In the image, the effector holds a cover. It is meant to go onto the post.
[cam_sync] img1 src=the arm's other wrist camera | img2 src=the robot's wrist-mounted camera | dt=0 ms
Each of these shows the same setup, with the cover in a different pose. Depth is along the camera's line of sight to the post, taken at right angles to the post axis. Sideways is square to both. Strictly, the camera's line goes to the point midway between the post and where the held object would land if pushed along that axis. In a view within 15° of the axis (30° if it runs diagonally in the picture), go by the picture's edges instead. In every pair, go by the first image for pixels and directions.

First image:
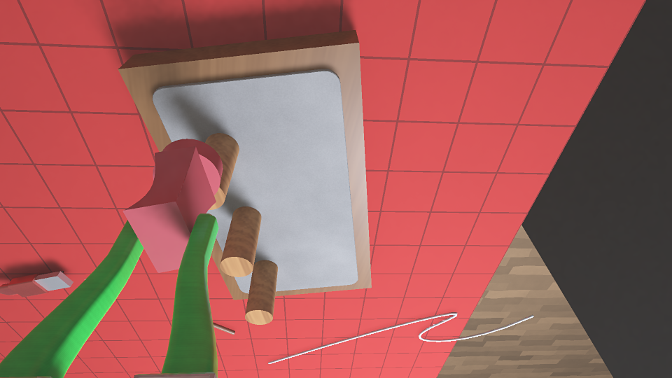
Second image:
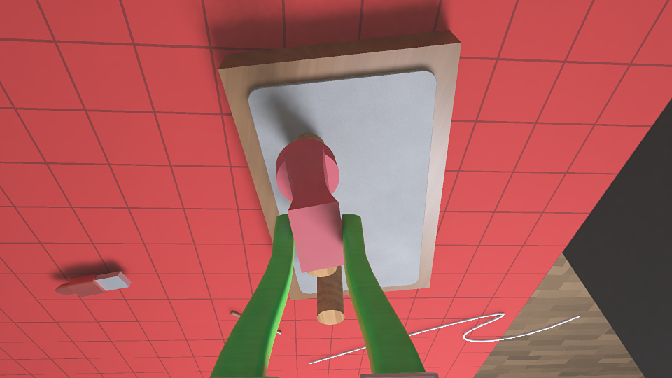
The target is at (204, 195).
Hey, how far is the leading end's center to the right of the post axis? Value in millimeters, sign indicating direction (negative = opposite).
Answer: -9.8
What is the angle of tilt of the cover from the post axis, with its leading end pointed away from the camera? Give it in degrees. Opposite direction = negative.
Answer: 9
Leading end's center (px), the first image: (191, 165)
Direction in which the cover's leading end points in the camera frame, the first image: [-0.16, -0.55, 0.82]

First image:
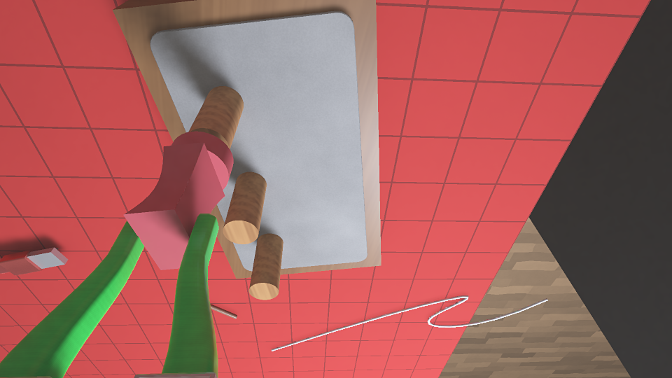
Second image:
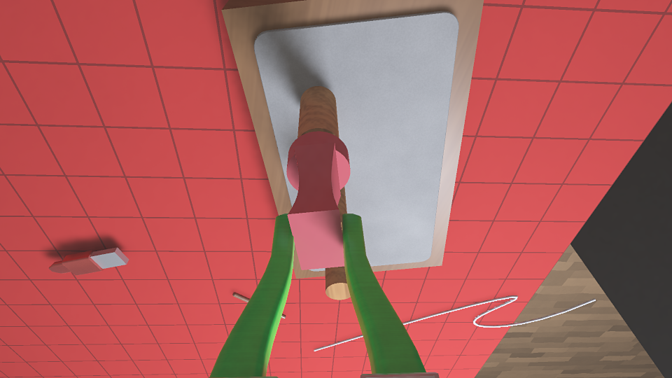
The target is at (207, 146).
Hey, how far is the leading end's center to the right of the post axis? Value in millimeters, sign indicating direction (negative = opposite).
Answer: 0.0
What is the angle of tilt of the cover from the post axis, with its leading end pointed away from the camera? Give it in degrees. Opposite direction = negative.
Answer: 0
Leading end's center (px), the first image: (202, 157)
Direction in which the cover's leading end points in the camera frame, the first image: [-0.04, -0.65, 0.76]

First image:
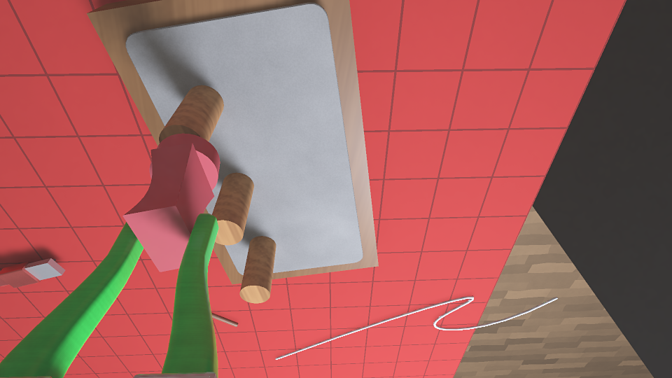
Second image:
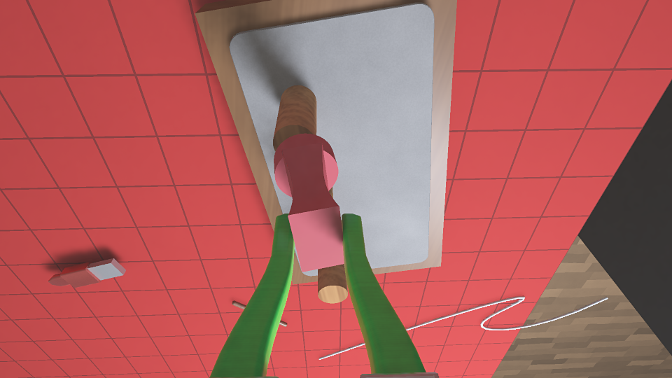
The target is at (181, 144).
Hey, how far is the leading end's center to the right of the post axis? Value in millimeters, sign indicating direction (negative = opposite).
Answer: 5.1
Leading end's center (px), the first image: (188, 159)
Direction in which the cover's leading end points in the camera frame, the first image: [-0.17, -0.62, 0.77]

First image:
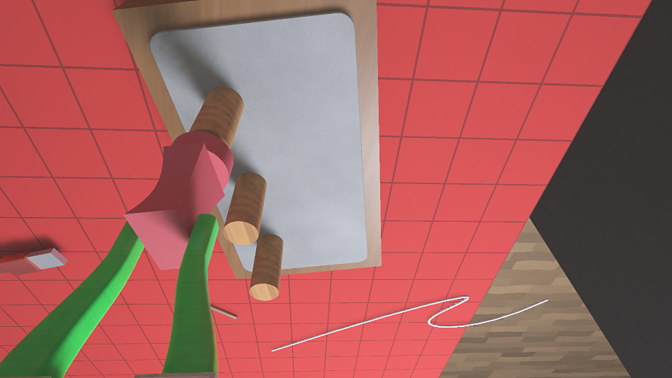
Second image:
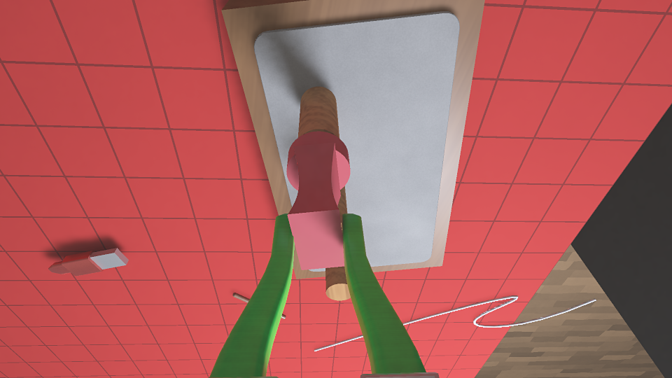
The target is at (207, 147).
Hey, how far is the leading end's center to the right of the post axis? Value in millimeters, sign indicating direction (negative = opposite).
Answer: -0.2
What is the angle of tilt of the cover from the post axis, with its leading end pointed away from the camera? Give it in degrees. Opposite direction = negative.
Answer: 0
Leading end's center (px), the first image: (202, 157)
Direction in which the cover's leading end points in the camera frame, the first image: [-0.04, -0.65, 0.76]

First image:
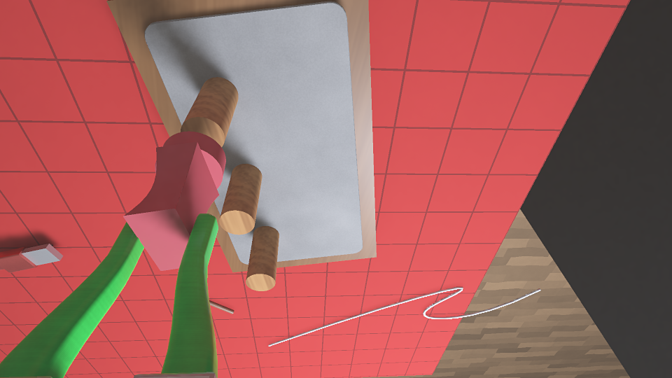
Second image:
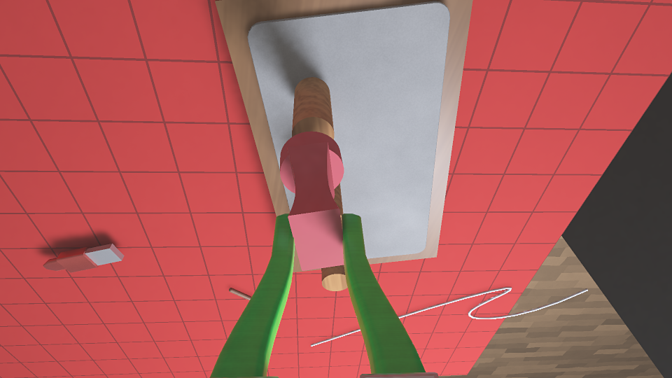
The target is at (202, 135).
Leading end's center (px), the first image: (194, 157)
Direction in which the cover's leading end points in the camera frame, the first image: [-0.11, -0.65, 0.76]

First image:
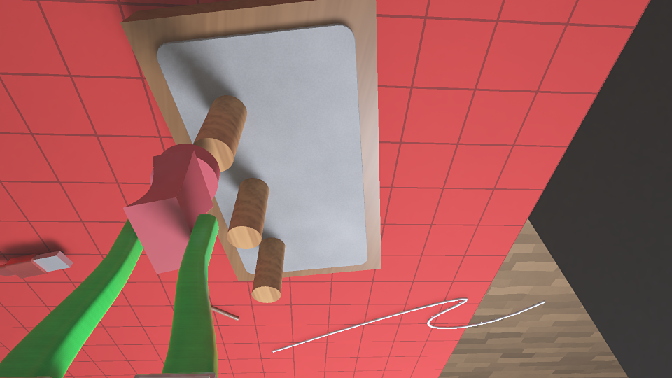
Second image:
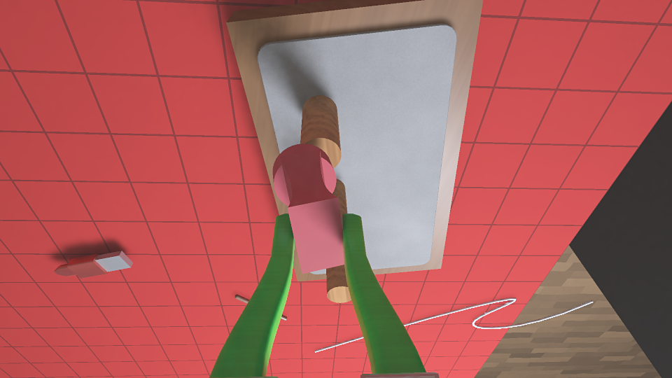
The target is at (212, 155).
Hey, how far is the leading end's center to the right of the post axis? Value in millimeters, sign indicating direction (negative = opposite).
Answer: -6.4
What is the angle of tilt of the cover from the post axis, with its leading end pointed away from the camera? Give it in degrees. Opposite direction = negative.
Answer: 13
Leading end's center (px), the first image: (189, 170)
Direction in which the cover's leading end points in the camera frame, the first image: [-0.19, -0.49, 0.85]
